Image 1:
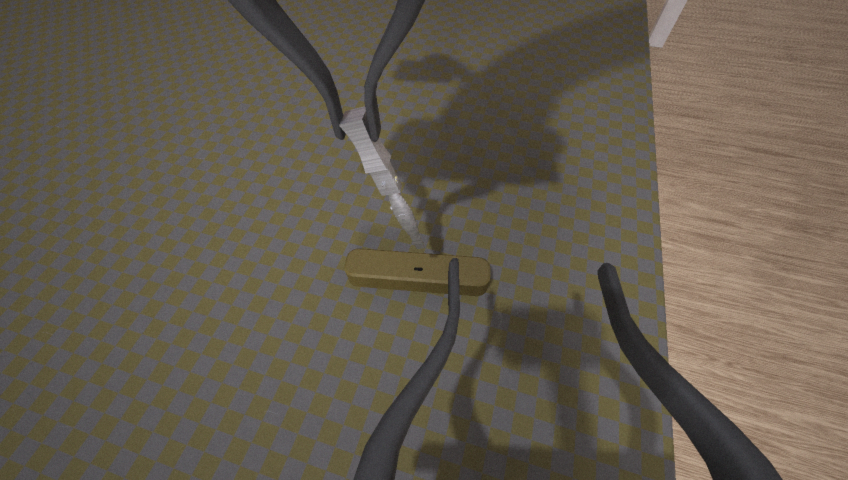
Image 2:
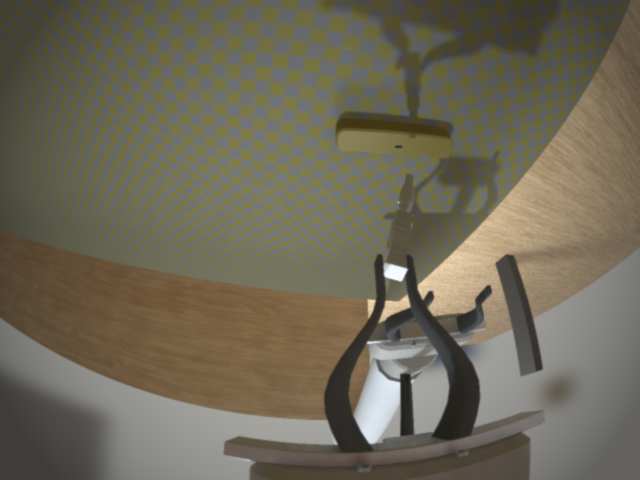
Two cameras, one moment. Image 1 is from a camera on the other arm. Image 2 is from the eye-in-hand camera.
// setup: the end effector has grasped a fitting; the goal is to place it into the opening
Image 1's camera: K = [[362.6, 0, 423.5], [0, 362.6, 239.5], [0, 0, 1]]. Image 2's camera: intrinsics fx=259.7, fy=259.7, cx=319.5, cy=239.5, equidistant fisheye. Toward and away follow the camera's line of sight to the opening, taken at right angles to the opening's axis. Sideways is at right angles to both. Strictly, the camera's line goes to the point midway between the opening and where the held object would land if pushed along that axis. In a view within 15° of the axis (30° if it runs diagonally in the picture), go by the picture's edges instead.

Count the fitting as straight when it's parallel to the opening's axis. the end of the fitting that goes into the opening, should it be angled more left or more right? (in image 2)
left
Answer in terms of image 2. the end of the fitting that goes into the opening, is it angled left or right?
right
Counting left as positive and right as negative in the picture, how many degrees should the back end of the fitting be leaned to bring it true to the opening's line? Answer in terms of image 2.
-13°
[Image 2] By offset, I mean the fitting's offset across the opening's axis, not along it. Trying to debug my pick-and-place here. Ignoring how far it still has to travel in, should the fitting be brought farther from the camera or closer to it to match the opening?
Closer
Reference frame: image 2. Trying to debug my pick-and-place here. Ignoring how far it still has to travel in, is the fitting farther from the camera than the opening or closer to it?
Farther
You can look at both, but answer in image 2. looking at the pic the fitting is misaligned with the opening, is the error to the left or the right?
to the right
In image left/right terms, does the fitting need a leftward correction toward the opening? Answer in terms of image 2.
Yes
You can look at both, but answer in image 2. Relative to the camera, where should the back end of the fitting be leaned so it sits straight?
Away from the camera
